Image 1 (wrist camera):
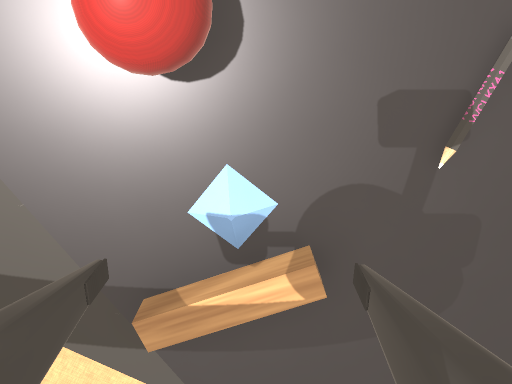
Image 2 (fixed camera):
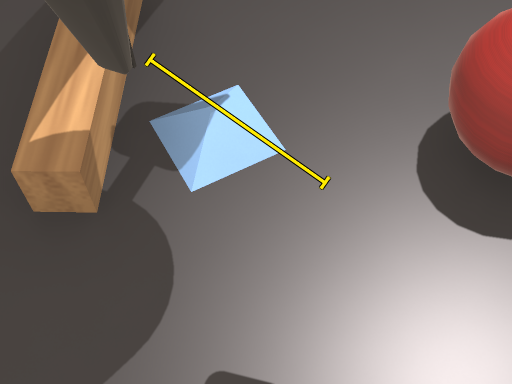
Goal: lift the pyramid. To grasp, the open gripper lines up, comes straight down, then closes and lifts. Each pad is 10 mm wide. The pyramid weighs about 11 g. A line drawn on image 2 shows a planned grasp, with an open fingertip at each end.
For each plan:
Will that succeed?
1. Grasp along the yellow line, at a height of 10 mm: No
